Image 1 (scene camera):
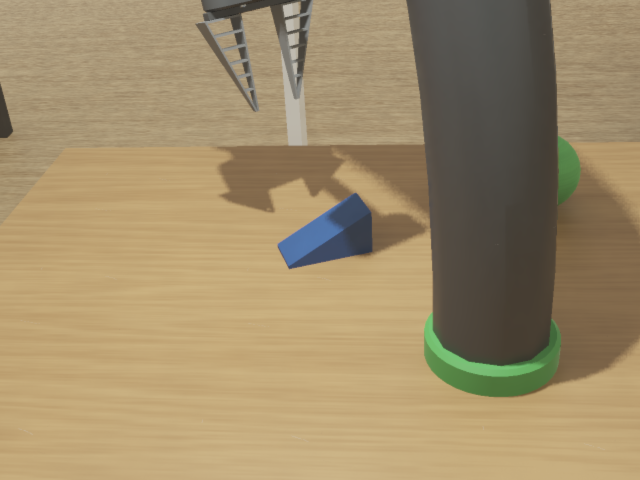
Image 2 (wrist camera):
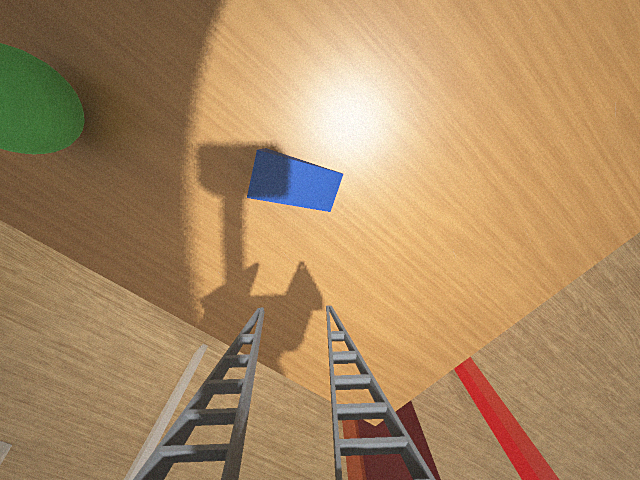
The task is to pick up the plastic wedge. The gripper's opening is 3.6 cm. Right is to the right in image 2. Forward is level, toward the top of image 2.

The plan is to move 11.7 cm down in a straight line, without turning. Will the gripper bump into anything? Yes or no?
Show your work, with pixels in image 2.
Path of the gripper's tip: [295, 308] to [303, 236]
Height above the table: 11.2 cm to -0.6 cm
After 11.1 cm, a finger hits the table at [322, 239].
Answer: Yes
